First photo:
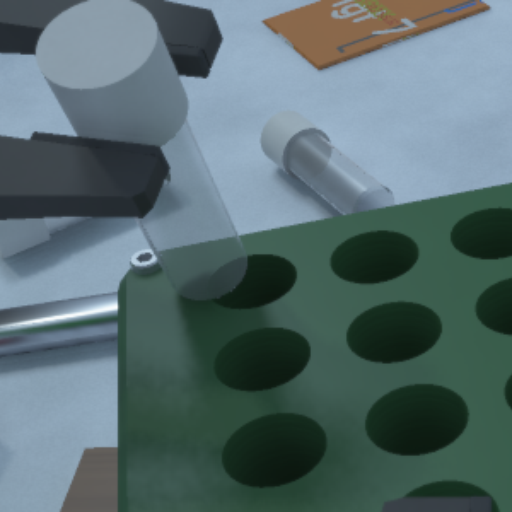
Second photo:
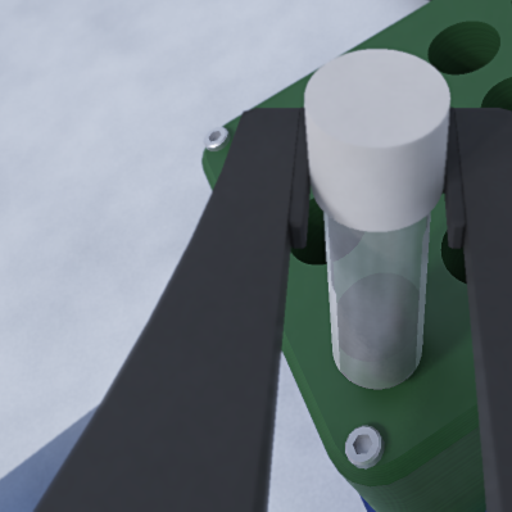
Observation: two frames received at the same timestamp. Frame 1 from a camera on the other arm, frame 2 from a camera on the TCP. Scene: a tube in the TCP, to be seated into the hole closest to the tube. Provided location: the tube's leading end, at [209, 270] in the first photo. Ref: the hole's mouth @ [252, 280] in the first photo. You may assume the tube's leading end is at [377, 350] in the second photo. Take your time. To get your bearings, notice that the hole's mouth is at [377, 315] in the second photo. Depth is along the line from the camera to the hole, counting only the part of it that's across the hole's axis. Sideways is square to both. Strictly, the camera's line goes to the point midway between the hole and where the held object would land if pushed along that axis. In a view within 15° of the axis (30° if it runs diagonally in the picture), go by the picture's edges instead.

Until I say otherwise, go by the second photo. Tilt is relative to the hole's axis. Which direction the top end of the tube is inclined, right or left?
It is inclined to the right.

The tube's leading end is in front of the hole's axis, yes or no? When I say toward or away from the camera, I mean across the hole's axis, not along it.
yes

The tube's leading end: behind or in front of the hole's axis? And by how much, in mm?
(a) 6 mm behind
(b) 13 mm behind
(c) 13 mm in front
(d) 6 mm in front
d
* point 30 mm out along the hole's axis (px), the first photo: [208, 119]
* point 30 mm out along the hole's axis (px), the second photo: [307, 206]
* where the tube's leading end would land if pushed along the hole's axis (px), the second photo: [381, 356]
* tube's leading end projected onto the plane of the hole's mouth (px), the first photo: [212, 279]

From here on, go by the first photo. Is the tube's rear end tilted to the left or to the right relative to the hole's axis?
left

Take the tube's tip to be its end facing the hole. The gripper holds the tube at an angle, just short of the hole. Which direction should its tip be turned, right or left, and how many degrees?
Left, 5.9 degrees

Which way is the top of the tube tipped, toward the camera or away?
toward

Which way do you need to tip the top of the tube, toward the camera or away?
away
